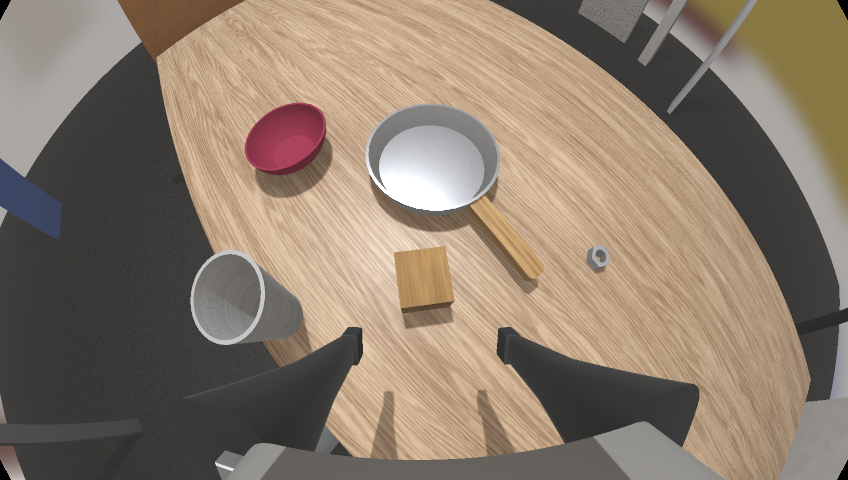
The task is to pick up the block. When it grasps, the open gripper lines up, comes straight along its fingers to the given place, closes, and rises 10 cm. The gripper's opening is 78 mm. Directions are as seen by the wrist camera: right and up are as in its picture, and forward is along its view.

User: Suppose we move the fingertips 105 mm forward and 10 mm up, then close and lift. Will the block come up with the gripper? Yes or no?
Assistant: Yes

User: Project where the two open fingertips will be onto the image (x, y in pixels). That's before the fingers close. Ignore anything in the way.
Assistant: [384, 292] and [470, 293]

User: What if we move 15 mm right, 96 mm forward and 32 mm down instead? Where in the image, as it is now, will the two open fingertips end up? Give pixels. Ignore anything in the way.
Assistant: [401, 340] and [486, 339]

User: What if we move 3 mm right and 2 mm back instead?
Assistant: [367, 342] and [503, 342]
